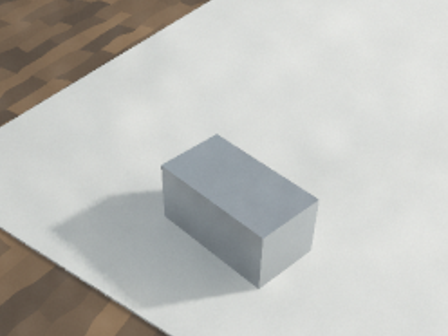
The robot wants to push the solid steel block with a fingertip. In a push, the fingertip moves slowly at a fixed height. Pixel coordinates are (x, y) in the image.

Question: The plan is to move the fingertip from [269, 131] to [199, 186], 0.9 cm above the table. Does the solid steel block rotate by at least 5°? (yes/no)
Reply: yes
